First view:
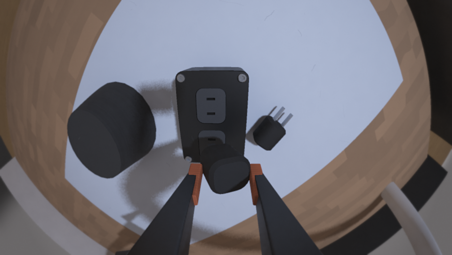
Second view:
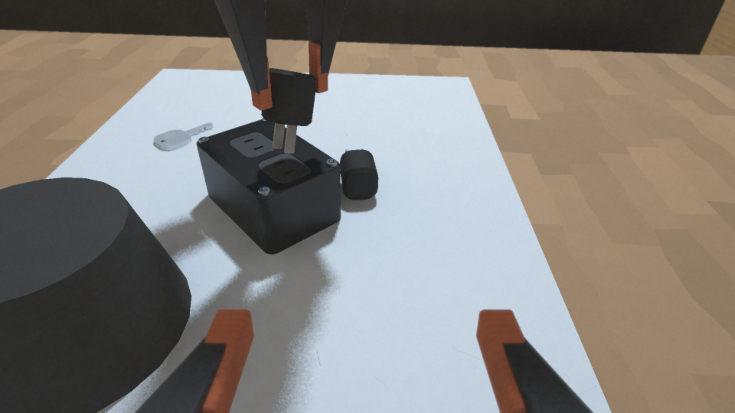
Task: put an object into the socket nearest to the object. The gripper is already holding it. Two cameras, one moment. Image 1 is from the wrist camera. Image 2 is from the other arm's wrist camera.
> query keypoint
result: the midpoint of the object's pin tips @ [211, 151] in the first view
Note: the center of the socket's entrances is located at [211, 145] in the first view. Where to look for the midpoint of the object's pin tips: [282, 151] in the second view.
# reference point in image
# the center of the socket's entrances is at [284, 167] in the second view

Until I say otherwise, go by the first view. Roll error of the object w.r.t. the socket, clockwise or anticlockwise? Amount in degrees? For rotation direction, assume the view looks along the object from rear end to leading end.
Anticlockwise, 1°
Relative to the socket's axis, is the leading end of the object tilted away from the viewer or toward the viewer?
Away
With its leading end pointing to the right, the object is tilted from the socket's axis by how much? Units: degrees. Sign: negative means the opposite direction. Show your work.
Leading end at [211, 151]
30 mm back along its center line: [222, 166]
If it were straight, that would be at [207, 174]
The difference has a component of 13.6 px to the right
At about 1.42 px/mm, that's 13.6 / 1.42 = 9.6 mm
Its rear end leans asin(9.6 / 30) = 19° that way, so its leading end points to the left
=> -19
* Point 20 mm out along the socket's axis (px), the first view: [209, 158]
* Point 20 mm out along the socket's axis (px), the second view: [281, 138]
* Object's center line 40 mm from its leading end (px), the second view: [290, 84]
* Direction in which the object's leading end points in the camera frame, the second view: [-0.16, 0.96, 0.24]
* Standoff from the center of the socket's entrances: 10.7 mm
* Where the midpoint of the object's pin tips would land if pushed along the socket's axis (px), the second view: [284, 166]
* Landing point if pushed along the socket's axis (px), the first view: [212, 144]
